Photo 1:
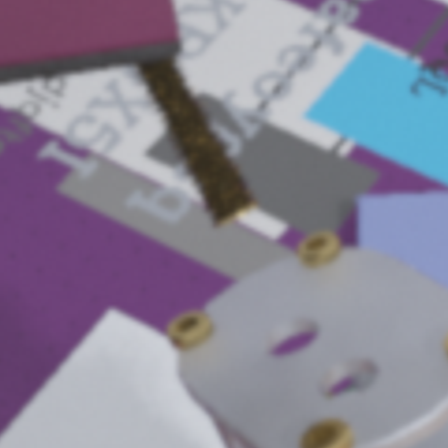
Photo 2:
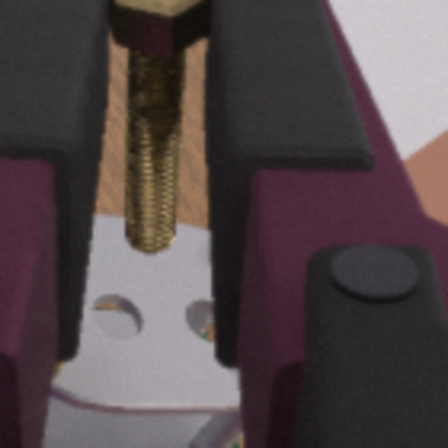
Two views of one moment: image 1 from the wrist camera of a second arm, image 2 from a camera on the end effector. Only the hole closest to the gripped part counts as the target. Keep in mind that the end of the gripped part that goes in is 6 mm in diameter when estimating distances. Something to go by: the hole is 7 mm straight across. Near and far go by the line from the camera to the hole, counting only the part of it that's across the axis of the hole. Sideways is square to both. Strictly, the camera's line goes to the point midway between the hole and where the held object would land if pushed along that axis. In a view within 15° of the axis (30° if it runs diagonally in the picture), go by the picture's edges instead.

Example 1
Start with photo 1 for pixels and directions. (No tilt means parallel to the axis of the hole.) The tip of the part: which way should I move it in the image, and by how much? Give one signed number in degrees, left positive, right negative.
5°

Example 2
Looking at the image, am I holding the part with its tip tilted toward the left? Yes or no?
No

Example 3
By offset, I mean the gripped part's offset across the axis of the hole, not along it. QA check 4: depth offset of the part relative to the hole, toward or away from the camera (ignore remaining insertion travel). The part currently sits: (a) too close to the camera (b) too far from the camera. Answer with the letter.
b

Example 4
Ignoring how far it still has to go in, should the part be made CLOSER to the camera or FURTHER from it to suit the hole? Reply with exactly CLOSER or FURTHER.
CLOSER

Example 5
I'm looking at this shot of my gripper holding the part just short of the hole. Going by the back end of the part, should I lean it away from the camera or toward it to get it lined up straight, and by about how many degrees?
Toward the camera, 21°
